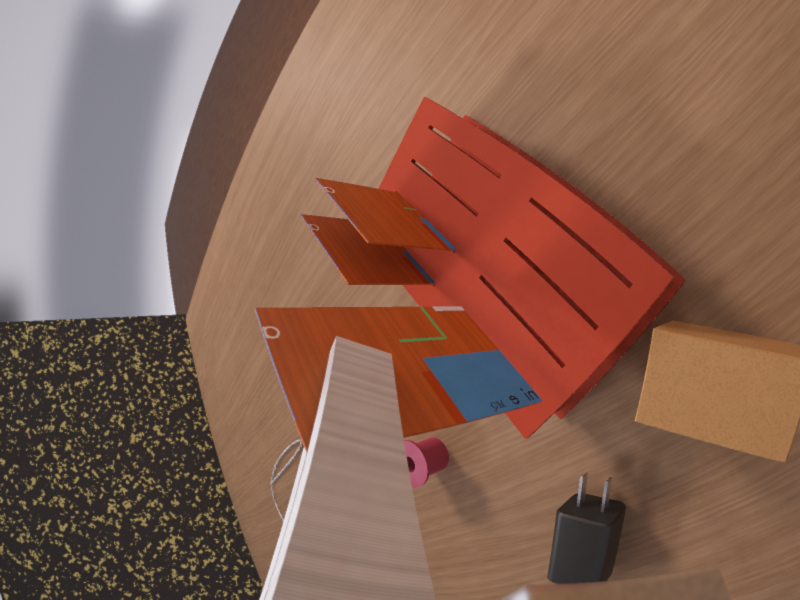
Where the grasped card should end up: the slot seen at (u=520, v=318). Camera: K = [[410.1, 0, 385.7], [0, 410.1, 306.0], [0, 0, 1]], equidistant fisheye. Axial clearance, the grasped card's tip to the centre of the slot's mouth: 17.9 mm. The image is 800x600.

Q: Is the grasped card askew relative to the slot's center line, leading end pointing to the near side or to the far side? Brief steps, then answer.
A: If it were straight, the grasped card would be seen about 35° from end-on
It's seen about 42° from end-on
Its back end leans 42 - 35 = 7° to the far side, so its leading end points to the near side
=> Near side

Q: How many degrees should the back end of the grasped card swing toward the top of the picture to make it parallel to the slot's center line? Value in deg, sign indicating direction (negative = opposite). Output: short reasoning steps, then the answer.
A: Leading end at (498, 350)
50 mm back along its center line: (389, 361)
If it were straight, that would be at (403, 369)
The difference has a component of 8.5 px toward the top of the picture
At about 3.32 px/mm, that's 8.5 / 3.32 = 2.6 mm
Its back end leans asin(2.6 / 50) = 3° that way, so its leading end points toward the bottom of the picture
=> -3

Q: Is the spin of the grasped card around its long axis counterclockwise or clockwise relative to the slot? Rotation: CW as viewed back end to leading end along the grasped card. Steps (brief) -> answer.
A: Across its leading end, its midline runs from (462, 309) to (539, 398)
Matched to the slot, that would run from (464, 305) to (536, 402)
So it's rolled about 5° counterclockwise
=> Counterclockwise

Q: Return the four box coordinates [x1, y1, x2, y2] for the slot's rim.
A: [479, 274, 565, 368]

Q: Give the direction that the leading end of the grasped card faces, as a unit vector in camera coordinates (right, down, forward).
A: [0.84, 0.00, 0.54]

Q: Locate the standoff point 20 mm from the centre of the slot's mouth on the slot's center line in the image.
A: (493, 321)

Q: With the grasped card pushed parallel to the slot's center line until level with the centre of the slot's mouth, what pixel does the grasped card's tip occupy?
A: (522, 345)

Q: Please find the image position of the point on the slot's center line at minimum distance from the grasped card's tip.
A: (496, 321)
